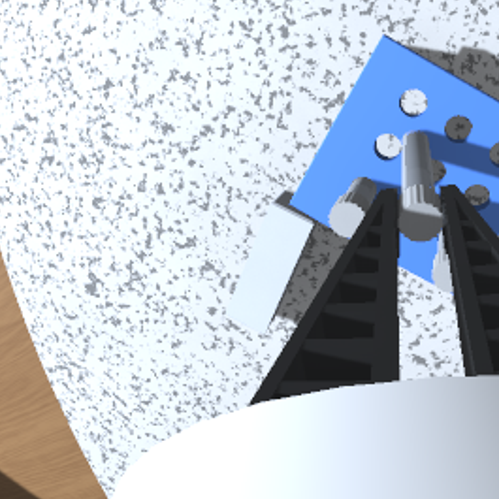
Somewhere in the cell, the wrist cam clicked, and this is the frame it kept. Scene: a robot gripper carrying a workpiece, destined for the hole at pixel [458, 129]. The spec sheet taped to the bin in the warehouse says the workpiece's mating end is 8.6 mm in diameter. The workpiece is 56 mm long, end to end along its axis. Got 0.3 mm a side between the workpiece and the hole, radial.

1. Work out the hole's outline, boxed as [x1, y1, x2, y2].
[444, 115, 472, 143]

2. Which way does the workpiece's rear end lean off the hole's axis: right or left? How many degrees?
5° right

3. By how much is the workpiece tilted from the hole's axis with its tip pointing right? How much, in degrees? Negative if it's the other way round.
-5

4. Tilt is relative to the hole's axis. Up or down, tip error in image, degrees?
Up 9°

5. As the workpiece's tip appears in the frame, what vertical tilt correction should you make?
Tip tilted down

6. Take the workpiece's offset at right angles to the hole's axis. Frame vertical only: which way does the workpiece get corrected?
Toward the top

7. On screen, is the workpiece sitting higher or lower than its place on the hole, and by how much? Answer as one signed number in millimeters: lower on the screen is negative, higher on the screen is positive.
-4 mm

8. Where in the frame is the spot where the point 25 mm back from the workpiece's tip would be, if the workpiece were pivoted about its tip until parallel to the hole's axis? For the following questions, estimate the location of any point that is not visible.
[409, 158]

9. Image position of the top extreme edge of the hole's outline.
[458, 115]

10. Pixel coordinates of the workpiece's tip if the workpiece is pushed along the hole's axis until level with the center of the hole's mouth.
[415, 140]

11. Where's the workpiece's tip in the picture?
[415, 141]

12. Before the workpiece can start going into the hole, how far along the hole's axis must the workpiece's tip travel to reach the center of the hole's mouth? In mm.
Can't tell exactly when looking along the axis: about 0 to 3 mm. A side view would help.

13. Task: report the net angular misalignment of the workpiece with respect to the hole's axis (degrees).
10

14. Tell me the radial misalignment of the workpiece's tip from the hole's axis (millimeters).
14
